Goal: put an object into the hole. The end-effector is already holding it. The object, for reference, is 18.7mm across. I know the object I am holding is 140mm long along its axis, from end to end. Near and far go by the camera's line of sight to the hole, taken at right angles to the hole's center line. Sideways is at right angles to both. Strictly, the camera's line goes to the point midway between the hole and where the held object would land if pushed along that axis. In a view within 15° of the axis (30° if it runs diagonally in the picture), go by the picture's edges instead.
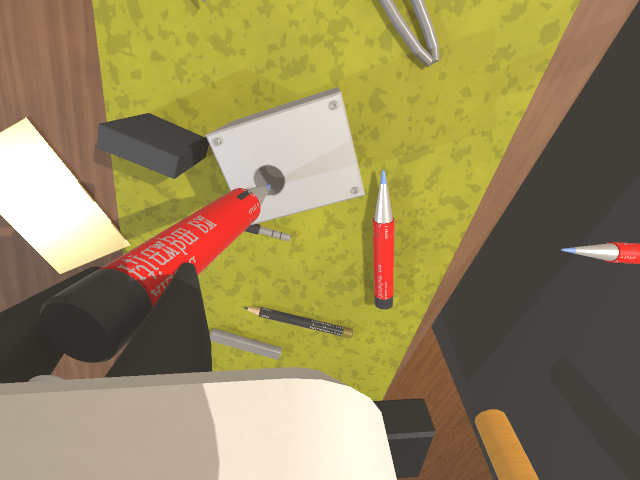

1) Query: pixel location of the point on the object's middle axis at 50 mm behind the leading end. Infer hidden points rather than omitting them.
(237, 209)
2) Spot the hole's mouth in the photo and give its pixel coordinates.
(269, 181)
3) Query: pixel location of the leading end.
(269, 185)
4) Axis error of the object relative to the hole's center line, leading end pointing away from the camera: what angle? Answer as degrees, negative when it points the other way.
0.3
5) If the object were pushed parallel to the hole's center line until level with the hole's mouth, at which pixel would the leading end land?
(269, 185)
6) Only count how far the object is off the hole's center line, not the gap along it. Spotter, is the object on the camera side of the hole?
No
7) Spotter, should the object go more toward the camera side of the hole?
Yes
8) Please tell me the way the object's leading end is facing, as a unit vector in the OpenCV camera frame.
[0.16, -0.40, 0.90]
